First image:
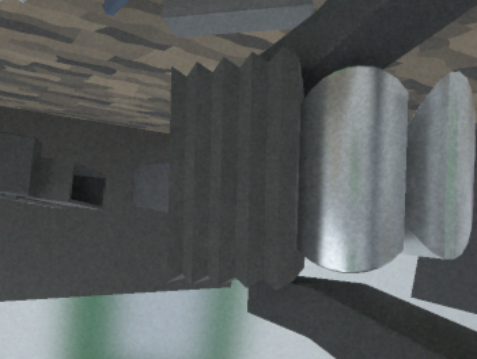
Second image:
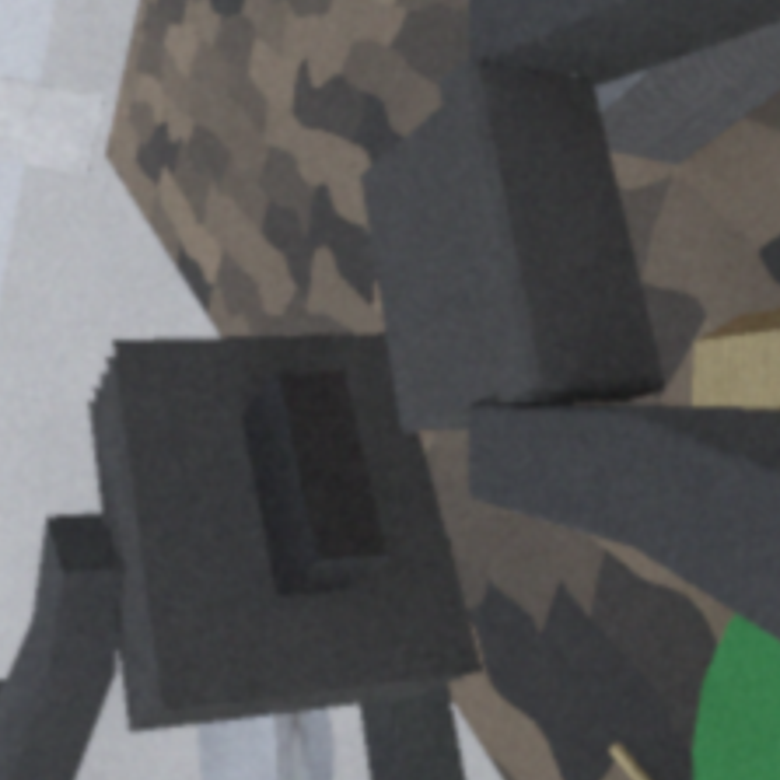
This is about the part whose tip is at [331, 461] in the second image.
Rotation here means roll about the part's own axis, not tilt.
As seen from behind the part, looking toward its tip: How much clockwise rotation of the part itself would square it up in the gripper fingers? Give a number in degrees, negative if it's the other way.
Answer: 0.0

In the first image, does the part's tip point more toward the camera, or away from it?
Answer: Away
